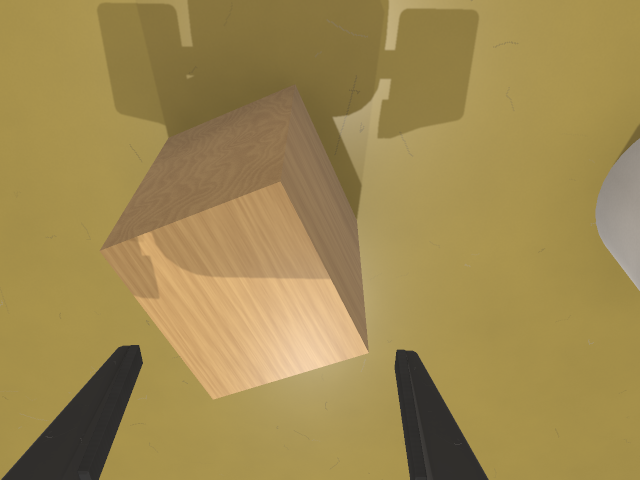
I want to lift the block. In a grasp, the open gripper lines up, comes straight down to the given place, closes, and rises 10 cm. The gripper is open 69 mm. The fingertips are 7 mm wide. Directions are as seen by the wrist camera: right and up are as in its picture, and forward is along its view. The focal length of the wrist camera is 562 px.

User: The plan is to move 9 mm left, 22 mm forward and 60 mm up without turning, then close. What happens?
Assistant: A finger catches its edge, and pushes it aside.

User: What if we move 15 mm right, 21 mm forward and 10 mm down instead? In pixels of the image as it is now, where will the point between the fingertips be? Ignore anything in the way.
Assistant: (323, 374)

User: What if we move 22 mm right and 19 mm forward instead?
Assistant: (344, 343)
